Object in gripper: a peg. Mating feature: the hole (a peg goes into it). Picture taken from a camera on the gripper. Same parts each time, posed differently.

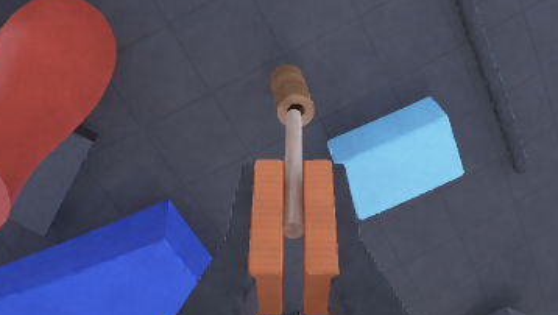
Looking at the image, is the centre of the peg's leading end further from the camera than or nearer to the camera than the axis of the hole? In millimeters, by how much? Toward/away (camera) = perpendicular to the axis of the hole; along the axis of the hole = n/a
Further, 1.0 mm
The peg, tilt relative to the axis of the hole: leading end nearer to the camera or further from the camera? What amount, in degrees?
Further, 2°
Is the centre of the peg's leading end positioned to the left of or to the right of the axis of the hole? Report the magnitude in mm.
Left, 0.9 mm
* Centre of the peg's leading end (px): (293, 116)

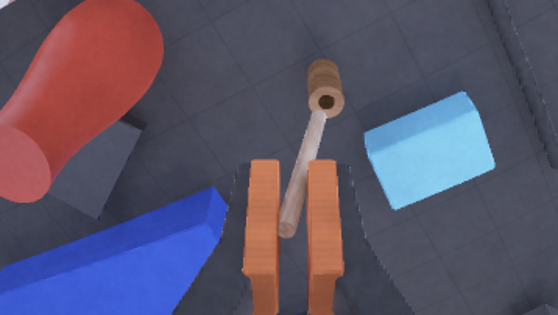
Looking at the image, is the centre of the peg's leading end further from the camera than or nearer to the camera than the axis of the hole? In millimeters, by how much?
Nearer, 0.8 mm
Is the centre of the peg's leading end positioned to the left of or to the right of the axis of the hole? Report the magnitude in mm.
Left, 2.5 mm
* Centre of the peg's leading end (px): (318, 116)

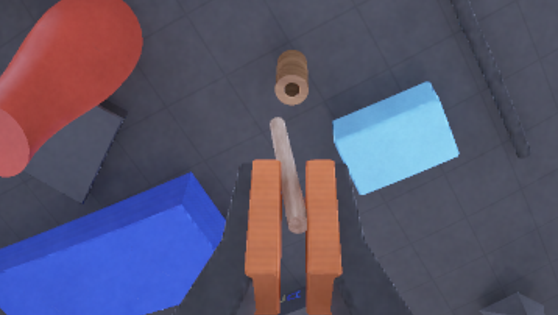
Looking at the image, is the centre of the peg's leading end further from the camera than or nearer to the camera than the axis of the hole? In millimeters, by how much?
Further, 1.4 mm
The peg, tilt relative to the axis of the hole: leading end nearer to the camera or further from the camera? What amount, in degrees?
Further, 5°
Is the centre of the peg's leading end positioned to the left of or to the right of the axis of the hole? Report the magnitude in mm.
Left, 3.7 mm
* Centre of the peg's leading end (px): (277, 124)

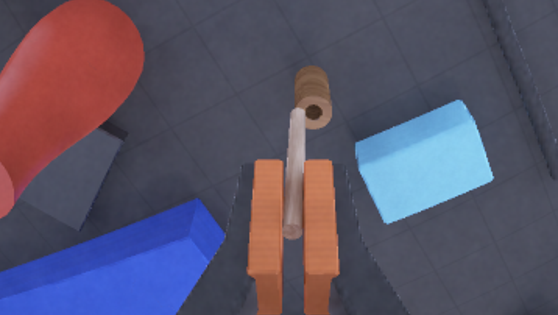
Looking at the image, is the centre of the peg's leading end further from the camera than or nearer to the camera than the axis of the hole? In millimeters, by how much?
Further, 0.3 mm
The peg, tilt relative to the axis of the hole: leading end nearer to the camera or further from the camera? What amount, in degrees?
Nearer, 1°
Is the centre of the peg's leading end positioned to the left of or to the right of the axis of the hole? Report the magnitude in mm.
Left, 4.1 mm
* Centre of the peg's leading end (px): (298, 114)
